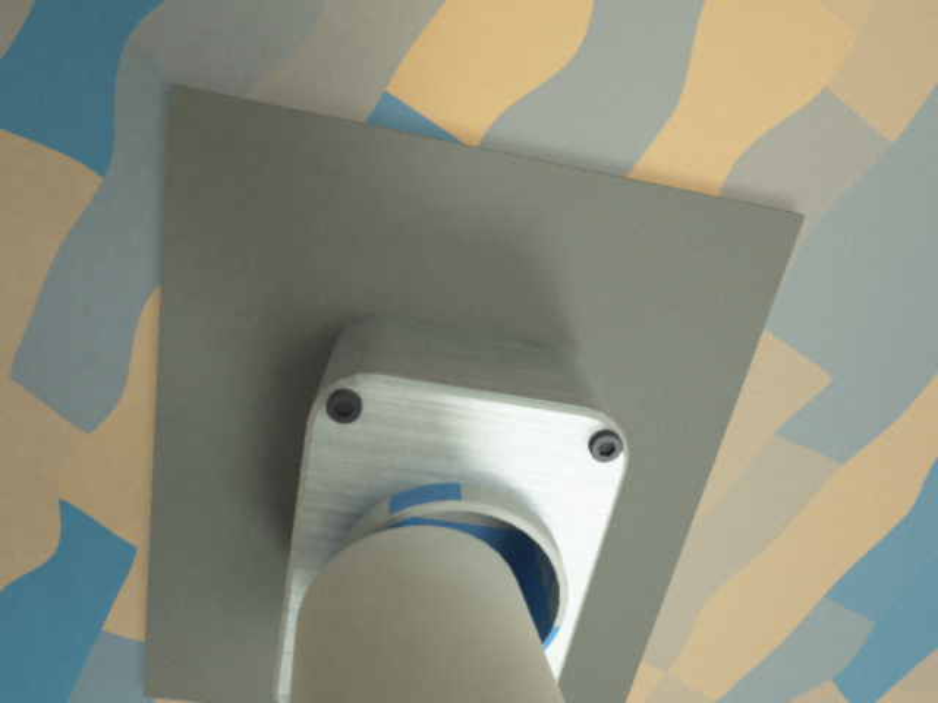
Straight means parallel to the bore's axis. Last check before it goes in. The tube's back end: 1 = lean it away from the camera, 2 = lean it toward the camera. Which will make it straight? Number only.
1
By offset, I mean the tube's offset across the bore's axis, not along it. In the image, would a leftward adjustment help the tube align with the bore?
No
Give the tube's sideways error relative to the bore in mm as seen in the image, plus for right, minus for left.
-6.4 mm
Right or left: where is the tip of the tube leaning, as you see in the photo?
left
